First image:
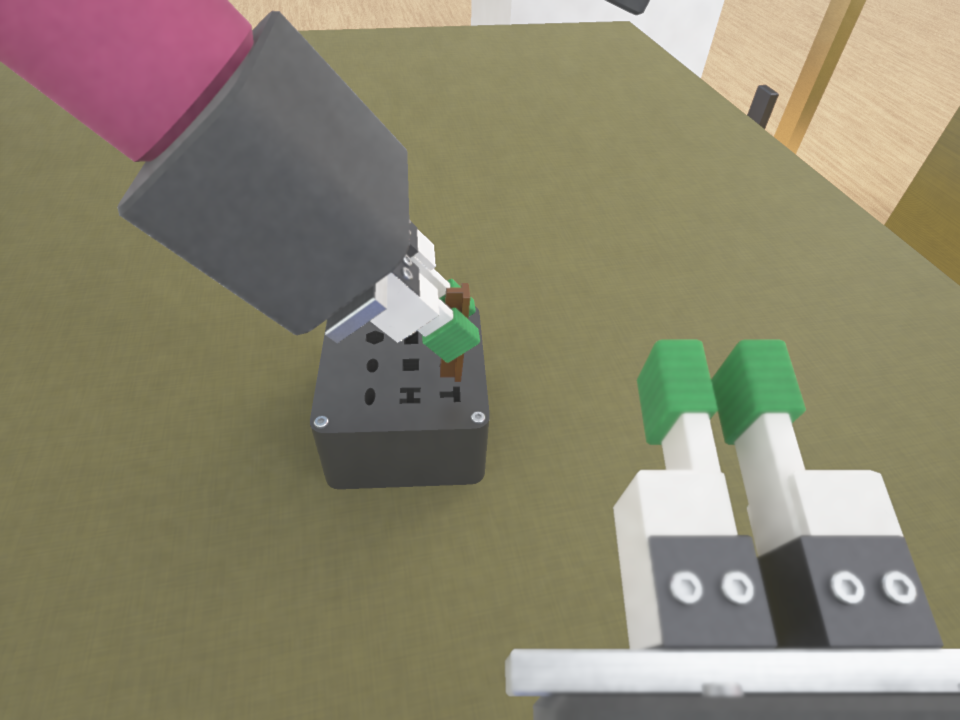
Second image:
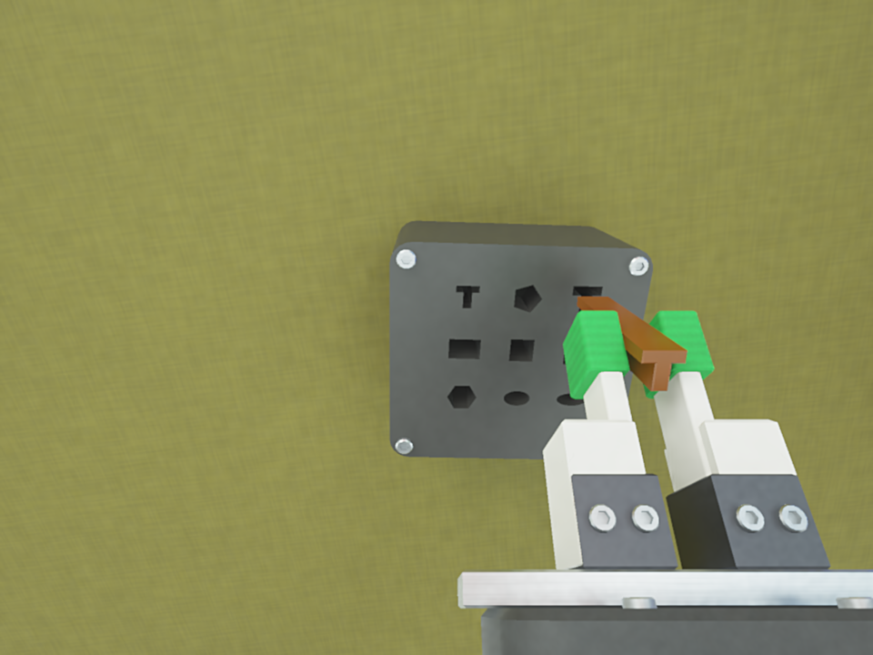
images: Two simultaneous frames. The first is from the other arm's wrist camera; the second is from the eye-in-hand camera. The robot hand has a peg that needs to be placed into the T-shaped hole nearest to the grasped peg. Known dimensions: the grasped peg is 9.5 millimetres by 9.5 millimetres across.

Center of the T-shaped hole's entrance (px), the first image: [450, 394]
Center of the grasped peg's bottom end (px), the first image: [450, 375]
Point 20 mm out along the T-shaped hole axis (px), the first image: [450, 365]
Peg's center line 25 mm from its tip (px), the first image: [453, 335]
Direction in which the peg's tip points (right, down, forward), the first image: [-0.10, 0.70, 0.70]
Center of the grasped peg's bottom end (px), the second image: [591, 311]
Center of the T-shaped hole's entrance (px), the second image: [586, 300]
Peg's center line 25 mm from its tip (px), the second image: [620, 335]
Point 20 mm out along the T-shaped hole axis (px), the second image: [606, 320]
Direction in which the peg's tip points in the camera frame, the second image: [0.00, -0.29, 0.96]
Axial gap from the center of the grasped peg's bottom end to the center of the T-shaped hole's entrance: 11.5 mm
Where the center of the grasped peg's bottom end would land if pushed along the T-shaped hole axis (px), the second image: [580, 300]
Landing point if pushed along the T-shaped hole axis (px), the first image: [450, 391]
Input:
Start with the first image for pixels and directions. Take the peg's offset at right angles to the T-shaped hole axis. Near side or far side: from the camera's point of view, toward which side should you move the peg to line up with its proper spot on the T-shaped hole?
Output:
Near side
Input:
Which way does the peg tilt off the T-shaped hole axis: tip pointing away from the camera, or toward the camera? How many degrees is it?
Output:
1° toward
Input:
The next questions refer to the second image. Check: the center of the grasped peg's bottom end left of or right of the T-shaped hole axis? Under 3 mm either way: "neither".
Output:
neither
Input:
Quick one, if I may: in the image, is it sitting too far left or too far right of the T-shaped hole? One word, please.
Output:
left
